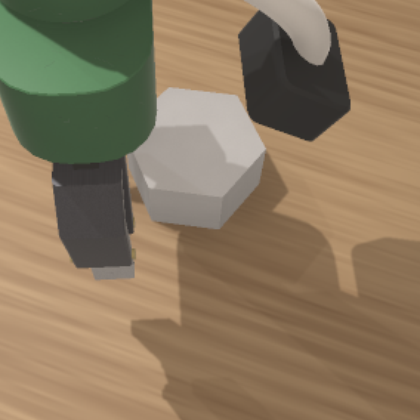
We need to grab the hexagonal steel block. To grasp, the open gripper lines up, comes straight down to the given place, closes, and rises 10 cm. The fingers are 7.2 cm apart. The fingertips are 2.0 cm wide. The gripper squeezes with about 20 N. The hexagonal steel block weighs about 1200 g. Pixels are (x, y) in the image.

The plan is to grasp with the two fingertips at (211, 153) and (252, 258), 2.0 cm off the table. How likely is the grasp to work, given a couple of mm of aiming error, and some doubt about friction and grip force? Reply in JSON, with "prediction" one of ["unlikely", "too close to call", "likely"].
{"prediction": "unlikely"}
